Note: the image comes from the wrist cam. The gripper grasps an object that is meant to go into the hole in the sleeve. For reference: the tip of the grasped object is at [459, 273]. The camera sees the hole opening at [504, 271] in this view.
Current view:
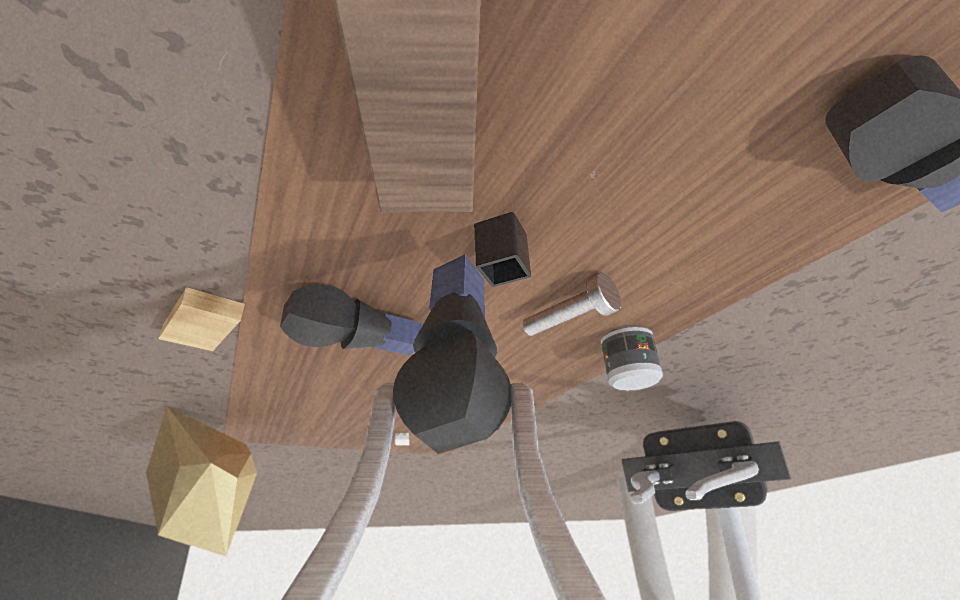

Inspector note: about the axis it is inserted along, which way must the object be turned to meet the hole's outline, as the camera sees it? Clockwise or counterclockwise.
clockwise
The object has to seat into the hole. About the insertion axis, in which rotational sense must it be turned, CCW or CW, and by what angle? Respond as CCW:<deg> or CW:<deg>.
CW:6.1
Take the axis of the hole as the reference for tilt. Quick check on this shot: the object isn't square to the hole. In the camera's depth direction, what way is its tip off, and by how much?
Away from the camera, 17.5°
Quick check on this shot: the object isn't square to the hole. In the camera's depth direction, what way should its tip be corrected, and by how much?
Toward the camera, 17.5°
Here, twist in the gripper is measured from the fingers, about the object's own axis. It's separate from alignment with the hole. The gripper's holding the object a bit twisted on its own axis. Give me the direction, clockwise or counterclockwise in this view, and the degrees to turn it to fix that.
Clockwise, 30.4°
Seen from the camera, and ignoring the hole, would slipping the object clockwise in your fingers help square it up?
Yes
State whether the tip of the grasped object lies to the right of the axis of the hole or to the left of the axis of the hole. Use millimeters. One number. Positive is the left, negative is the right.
14.5
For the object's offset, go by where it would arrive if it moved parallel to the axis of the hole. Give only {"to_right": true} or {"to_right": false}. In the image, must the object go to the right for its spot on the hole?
{"to_right": true}
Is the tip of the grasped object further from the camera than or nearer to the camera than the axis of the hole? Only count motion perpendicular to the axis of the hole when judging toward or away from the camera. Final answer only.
Nearer
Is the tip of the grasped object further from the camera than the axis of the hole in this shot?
No
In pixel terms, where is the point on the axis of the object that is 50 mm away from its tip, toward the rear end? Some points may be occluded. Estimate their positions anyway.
[452, 406]
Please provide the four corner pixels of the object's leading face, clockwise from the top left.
[434, 268], [464, 254], [483, 278], [453, 291]
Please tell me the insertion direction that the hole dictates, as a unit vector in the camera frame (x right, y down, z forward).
[-0.04, -0.87, 0.50]
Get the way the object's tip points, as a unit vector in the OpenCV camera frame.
[0.00, -0.68, 0.74]
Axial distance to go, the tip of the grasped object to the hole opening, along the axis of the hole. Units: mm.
3.7 mm
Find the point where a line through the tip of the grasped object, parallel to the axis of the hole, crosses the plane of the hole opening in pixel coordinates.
[459, 263]
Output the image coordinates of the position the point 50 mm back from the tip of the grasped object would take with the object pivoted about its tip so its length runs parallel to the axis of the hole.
[462, 432]
